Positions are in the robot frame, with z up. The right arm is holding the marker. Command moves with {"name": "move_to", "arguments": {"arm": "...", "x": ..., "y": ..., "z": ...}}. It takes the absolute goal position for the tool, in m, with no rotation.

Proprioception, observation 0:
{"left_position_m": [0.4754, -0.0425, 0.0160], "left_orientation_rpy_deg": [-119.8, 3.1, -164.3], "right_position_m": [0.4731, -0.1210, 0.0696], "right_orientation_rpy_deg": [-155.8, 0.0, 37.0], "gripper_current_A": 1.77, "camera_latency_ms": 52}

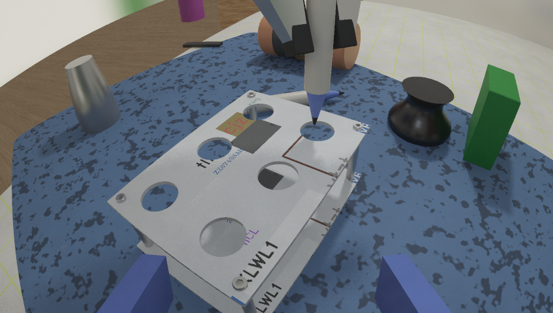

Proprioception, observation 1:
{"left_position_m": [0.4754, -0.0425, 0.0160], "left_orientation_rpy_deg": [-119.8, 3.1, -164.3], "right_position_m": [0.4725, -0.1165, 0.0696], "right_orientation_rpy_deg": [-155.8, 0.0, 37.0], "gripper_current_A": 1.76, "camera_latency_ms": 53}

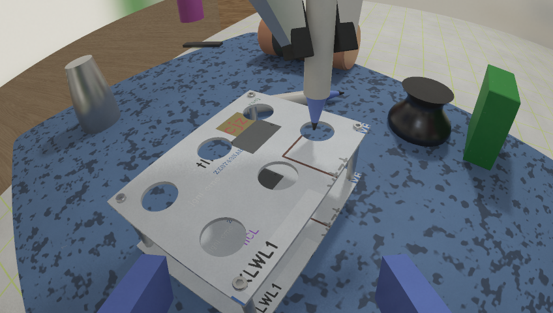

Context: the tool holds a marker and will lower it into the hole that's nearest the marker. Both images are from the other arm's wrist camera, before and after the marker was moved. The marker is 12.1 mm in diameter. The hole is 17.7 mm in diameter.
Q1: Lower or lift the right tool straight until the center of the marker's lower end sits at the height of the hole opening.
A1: {"name": "move_to", "arguments": {"arm": "right", "x": 0.4725, "y": -0.1165, "z": 0.0661}}
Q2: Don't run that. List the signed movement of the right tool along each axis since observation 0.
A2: [-0.0006, 0.0045, 0.0000]
